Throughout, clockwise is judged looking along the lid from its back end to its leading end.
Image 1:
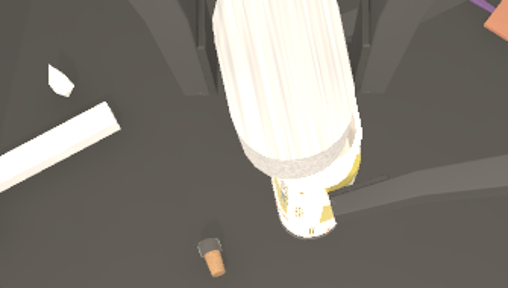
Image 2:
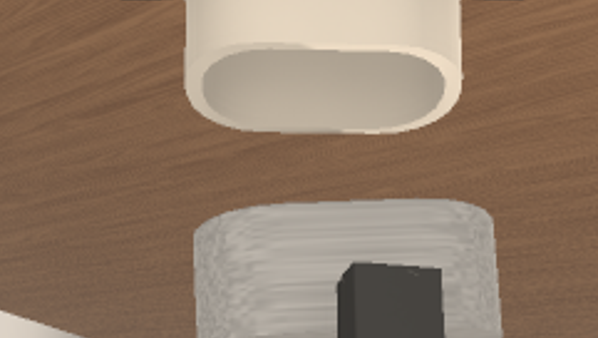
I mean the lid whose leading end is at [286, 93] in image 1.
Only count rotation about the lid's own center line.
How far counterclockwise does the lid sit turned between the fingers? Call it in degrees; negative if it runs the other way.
11
